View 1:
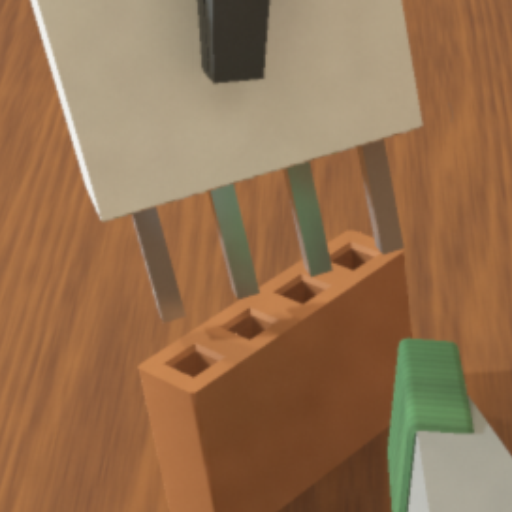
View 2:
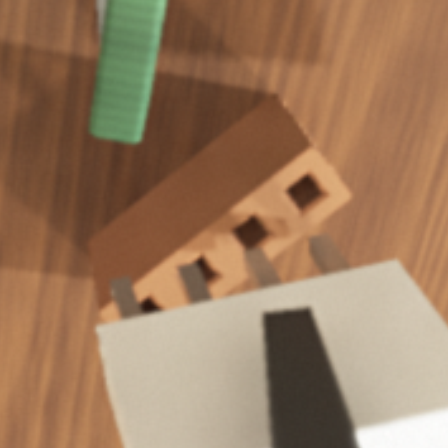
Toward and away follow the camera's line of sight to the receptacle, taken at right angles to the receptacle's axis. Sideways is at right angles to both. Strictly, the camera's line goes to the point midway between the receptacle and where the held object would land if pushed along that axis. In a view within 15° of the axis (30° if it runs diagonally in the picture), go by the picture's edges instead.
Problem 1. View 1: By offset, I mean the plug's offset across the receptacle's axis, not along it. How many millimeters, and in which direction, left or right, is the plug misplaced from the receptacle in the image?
1.1 mm, right

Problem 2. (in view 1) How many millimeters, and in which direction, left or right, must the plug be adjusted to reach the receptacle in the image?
1.1 mm, left

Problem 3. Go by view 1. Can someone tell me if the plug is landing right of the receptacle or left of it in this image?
It's landing right of it.

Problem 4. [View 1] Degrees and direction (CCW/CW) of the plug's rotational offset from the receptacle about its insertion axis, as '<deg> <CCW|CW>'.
30 CW

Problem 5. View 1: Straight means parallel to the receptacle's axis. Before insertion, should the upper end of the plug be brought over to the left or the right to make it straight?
right

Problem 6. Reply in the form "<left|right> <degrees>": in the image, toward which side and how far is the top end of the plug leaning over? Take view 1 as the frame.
left 4

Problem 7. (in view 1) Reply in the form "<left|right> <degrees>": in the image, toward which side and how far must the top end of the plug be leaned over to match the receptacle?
right 4

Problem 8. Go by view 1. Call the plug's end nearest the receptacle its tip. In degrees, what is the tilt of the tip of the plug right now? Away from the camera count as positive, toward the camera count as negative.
-3°
